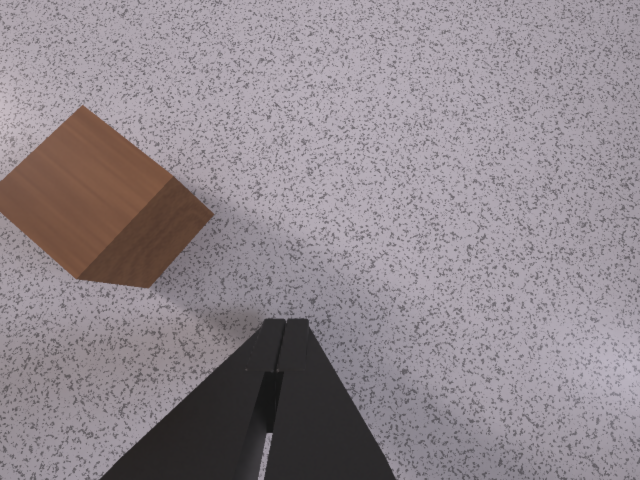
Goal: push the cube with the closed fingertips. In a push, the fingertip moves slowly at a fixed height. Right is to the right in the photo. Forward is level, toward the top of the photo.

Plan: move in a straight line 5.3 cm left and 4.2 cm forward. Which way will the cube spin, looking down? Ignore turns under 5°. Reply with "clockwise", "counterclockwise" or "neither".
neither

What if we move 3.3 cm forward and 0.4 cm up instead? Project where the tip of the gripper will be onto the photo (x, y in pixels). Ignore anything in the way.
(287, 243)

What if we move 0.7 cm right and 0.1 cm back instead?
(309, 347)

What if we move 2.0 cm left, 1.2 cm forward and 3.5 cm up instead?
(189, 304)

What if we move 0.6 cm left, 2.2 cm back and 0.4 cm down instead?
(267, 410)
